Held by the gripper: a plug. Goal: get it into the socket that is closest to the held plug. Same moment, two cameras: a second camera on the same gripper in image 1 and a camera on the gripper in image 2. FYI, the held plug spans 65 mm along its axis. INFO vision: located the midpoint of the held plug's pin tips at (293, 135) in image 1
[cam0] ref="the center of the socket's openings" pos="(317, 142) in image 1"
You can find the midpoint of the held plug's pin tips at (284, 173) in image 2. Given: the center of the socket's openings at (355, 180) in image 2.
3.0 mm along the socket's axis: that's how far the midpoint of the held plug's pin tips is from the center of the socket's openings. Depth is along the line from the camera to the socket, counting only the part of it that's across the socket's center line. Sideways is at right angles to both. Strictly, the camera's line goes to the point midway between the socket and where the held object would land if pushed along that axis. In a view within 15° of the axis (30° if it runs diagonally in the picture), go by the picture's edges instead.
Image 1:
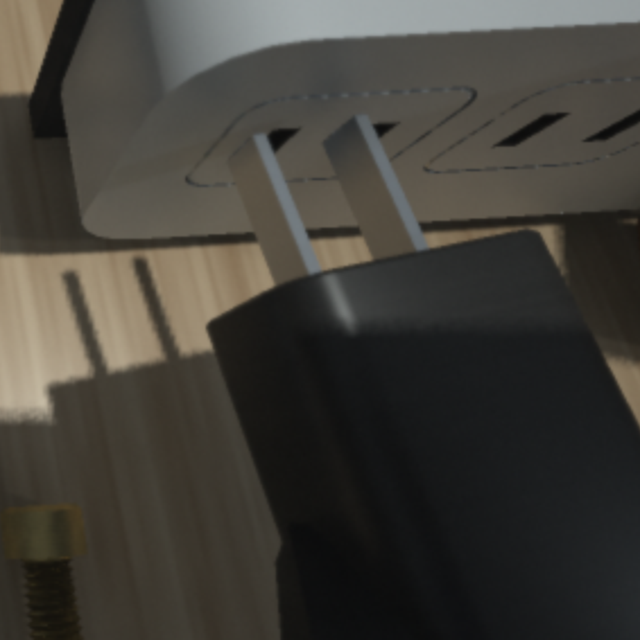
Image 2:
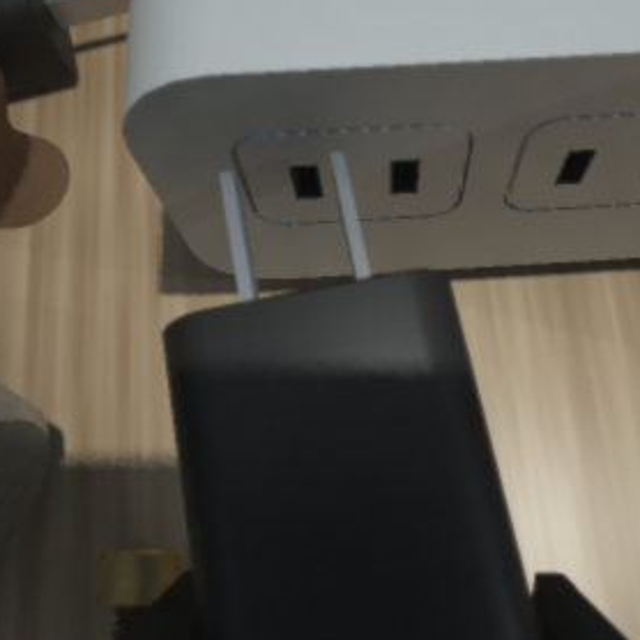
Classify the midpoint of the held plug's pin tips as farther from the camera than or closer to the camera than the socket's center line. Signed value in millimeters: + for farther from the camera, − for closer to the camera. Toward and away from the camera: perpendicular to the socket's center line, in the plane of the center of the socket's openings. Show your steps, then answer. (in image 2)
Image 2: tip at (284, 173), socket at (355, 180)
Image 1: tip at (293, 135), socket at (317, 142)
Let g be the gap along the axis, d the offset away from image 2's camera, and s the offset to the right in image 2
s ≈ -8.7 mm
In image 2 it looks -1.2 mm out along the axis: 0.87 g + 0.5 d + 0.03 s = -1.2
In image 1 it looks -2.2 mm across the axis (right is positive): -0.64 d + 0.77 s = -2.2
Solving: g = 3.0 mm, d = -7.0 mm
Answer: -7.0
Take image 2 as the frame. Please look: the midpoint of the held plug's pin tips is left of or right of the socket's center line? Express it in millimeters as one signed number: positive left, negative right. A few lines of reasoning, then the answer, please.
Tip at (284, 173), socket at (355, 180)
Gap along the axis ≈ 3.0 mm
Pushed straight in, it lands at (283, 151)
Its miss has a component of 70.7 px left
Scale that way ≈ 8.08 px/mm
Offset = 70.7 / 8.08 = 8.8 mm
Answer: 8.8
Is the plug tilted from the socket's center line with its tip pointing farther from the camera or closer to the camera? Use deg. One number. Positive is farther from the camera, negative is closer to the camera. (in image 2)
-1
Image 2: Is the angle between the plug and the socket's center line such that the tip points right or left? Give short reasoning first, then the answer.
Tip at (284, 173)
50 mm back along its center line: (370, 619)
If it were straight, that would be at (294, 632)
The difference has a component of 76.8 px right
At about 10.38 px/mm, that's 76.8 / 10.38 = 7.4 mm
Its tail end leans asin(7.4 / 50) = 9° that way, so its tip points left
Answer: left
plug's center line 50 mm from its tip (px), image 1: (480, 572)
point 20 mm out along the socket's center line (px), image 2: (364, 326)
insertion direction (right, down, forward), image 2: [-0.07, -0.95, 0.31]
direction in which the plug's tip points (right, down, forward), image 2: [-0.21, -0.94, 0.28]
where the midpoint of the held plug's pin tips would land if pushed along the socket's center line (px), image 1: (287, 114)
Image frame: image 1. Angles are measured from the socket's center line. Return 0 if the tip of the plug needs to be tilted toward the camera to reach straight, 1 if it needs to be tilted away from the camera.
1
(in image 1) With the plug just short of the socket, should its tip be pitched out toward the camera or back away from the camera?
Back away from the camera
